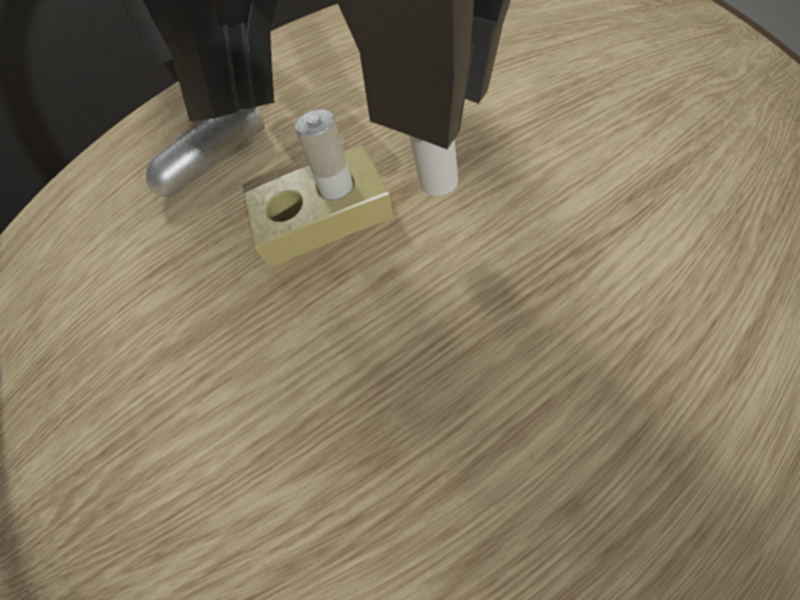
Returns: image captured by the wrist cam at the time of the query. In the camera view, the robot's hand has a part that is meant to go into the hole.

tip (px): (438, 181)
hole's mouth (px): (284, 205)
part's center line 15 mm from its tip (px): (434, 151)
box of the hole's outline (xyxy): [266, 191, 301, 220]
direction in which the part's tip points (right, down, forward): [0.16, 0.45, 0.88]
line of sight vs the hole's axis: 44 degrees
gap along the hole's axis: 10.7 mm
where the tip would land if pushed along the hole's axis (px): (438, 199)
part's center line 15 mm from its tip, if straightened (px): (438, 152)

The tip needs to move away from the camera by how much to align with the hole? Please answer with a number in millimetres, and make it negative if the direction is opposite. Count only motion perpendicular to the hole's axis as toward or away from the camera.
20.0

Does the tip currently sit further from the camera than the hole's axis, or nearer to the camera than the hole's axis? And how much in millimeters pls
nearer, 20.0 mm

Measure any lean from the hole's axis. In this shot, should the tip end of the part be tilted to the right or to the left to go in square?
It should be tilted to the left.

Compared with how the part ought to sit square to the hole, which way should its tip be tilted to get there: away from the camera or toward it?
Away from the camera

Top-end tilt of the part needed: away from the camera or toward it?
The top end needs tilting 4° toward the camera.
